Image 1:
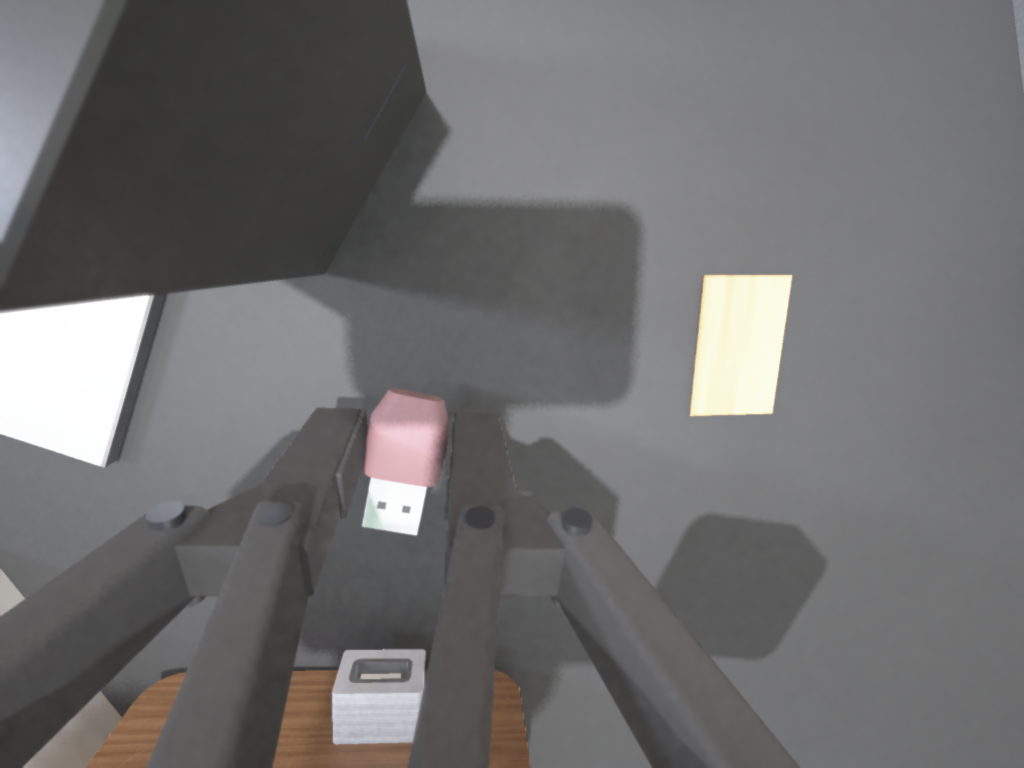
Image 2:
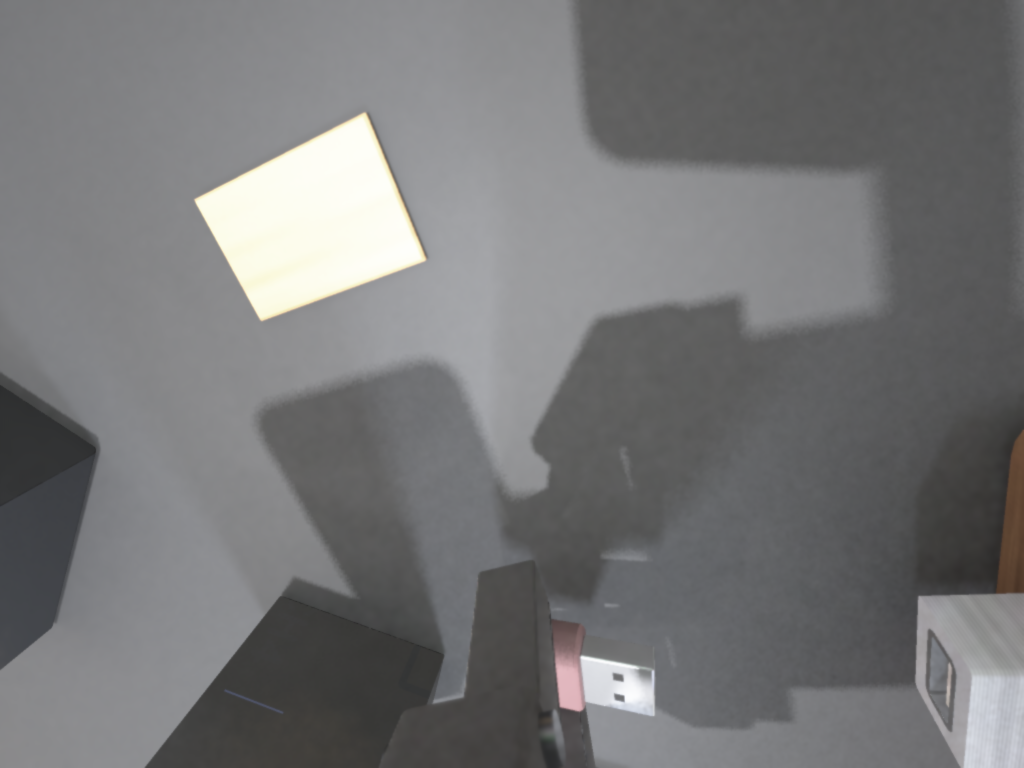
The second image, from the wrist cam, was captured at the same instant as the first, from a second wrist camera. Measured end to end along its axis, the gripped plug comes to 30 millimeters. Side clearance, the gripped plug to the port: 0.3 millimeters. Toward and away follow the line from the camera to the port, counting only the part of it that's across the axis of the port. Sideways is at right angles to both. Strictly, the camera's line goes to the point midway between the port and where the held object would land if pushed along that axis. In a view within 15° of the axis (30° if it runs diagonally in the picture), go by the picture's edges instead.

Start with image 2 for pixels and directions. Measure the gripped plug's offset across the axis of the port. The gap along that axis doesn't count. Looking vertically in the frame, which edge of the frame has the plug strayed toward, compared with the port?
The bottom edge
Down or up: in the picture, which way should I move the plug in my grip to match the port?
up
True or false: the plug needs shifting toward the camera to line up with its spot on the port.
False
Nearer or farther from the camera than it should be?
nearer
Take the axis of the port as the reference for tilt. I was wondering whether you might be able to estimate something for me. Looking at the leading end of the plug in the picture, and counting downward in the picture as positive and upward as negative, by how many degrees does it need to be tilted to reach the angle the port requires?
-9°
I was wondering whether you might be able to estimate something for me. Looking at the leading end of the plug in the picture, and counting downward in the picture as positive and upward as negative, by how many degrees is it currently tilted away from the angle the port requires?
+9°
